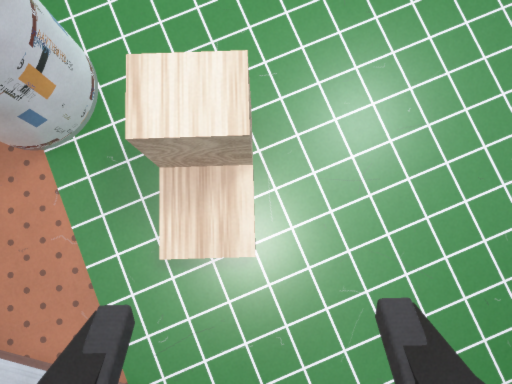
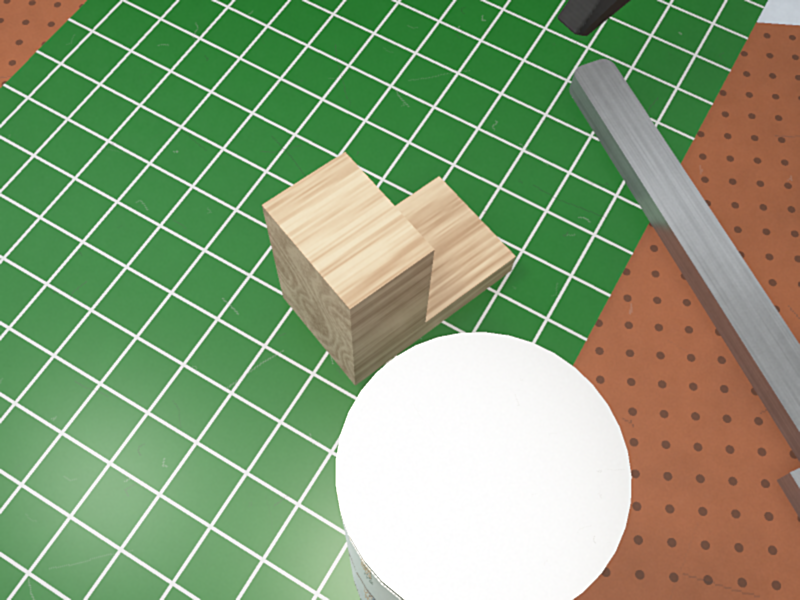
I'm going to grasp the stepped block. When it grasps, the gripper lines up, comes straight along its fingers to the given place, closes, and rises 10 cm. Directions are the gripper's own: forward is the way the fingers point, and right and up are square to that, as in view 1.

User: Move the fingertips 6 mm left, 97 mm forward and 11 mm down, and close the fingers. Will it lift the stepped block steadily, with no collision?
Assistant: No

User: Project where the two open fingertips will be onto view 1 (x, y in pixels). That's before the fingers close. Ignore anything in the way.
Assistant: (173, 165) and (310, 161)

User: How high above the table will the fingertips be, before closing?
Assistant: 38 mm
